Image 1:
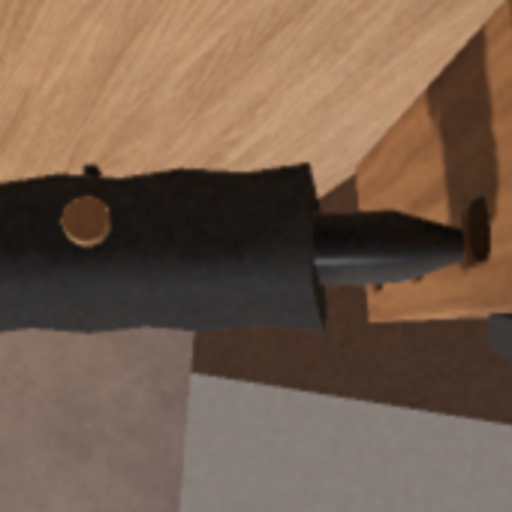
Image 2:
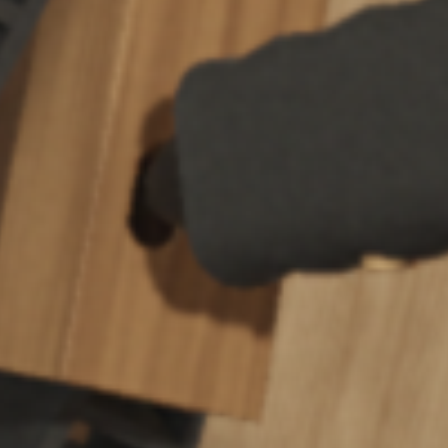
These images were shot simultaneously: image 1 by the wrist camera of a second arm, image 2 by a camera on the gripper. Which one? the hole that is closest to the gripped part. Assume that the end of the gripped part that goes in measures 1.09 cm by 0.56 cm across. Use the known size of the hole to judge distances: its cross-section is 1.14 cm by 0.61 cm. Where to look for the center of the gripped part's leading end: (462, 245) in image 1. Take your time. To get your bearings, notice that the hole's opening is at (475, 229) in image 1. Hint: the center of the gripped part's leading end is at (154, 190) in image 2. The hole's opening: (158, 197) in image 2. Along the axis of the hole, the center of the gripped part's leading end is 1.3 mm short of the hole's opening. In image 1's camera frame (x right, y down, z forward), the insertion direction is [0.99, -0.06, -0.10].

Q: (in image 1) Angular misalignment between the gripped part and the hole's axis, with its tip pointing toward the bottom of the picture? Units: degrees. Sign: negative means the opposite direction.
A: 1.5
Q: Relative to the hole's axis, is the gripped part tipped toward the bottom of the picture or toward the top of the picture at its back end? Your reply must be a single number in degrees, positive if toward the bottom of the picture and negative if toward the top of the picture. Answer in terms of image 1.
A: -1.5
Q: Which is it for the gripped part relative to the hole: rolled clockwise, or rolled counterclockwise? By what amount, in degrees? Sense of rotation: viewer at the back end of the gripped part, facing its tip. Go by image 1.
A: 13.2 degrees counterclockwise
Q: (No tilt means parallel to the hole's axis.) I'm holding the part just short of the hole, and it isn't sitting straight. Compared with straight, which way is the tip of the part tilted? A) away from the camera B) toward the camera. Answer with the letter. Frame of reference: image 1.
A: B
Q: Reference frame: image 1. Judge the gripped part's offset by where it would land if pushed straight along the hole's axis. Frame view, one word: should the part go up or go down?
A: up
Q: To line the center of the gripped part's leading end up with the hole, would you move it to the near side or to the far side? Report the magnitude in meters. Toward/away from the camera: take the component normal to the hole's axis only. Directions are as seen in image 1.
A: 0.000 m
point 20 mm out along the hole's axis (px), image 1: (265, 240)
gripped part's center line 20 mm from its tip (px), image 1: (254, 251)
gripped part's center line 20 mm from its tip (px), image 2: (272, 162)
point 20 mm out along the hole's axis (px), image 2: (266, 198)
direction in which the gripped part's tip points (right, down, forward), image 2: [-0.43, 0.25, 0.87]
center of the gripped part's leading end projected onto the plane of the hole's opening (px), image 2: (148, 190)
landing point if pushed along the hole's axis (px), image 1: (475, 244)
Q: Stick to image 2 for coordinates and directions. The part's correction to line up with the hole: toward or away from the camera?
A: Away
